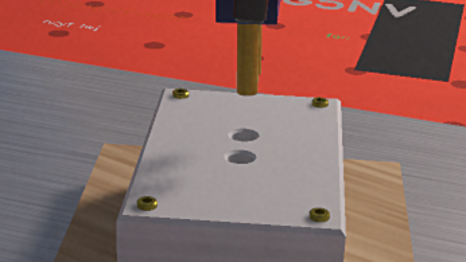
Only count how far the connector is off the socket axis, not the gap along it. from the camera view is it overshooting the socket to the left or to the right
to the right
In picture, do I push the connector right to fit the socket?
No
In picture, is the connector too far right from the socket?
Yes
